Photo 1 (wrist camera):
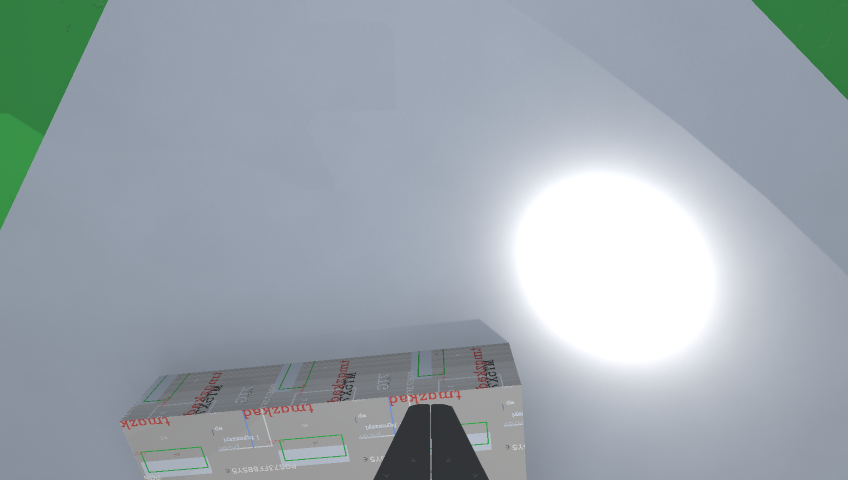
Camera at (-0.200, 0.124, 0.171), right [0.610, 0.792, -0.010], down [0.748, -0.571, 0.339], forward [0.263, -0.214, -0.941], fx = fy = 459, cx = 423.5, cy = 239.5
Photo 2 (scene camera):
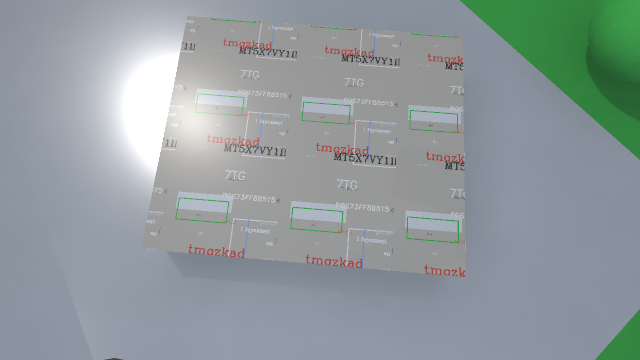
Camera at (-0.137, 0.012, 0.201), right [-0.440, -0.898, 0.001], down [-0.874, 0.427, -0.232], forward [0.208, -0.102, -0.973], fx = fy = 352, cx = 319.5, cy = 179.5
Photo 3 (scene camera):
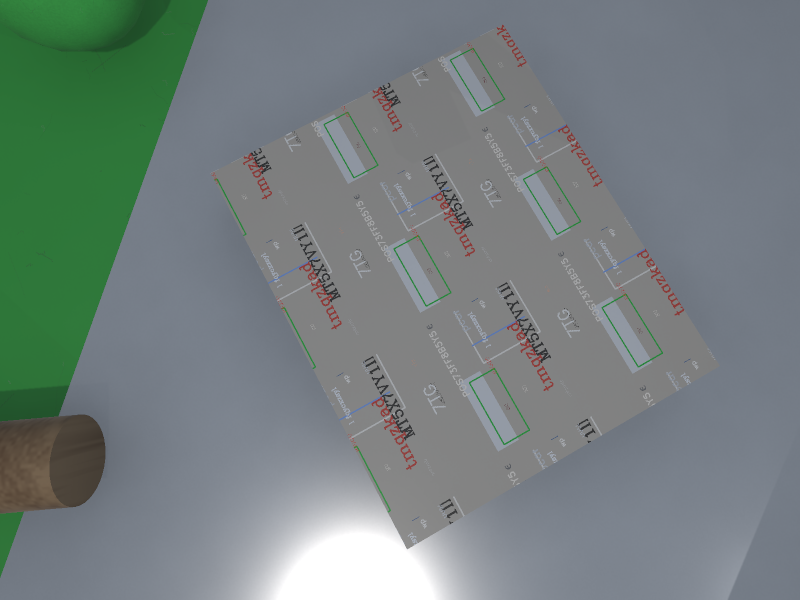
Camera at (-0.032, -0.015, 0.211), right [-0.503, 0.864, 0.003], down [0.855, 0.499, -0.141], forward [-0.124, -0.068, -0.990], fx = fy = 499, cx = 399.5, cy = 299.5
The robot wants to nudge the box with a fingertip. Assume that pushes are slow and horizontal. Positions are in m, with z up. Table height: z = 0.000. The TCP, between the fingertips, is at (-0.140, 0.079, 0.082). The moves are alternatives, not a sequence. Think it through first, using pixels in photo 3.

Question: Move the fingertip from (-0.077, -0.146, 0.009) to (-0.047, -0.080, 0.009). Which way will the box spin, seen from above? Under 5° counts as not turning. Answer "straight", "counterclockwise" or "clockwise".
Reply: Center of mass: (454, 274)
Path: (187, 124) to (280, 260)
Looking along the push, its line passes 0.054 m right of the center of mass.
Pushing on the right turns it counterclockwise.
Answer: counterclockwise

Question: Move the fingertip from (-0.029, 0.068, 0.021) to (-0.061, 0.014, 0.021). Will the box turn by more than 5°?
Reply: Center of mass: (454, 274)
Path: (588, 492) to (502, 343)
Looking along the push, its line passes 0.001 m right of the center of mass.
That leaves almost no lever to turn it.
Answer: No

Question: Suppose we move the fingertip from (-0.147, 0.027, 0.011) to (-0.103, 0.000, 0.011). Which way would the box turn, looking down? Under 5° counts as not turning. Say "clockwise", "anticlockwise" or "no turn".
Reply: Center of mass: (454, 274)
Path: (621, 184) to (513, 241)
Looking along the push, its line passes 0.001 m right of the center of mass.
That leaves almost no lever to turn it.
Answer: no turn

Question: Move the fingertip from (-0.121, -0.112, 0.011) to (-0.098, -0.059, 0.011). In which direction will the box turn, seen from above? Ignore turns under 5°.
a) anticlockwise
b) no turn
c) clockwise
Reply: Center of mass: (454, 274)
Path: (307, 78) to (385, 182)
Looking along the push, its line passes 0.001 m left of the center of mass.
That leaves almost no lever to turn it.
Answer: b
